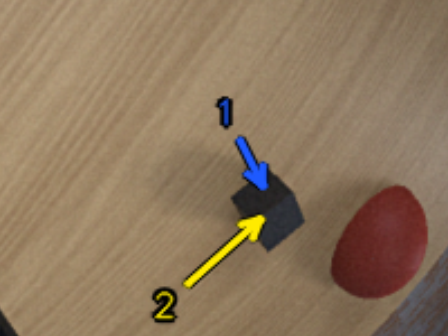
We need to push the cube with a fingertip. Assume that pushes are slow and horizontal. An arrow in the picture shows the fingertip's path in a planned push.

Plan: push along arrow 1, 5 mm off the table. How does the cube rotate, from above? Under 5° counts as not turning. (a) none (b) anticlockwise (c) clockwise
c
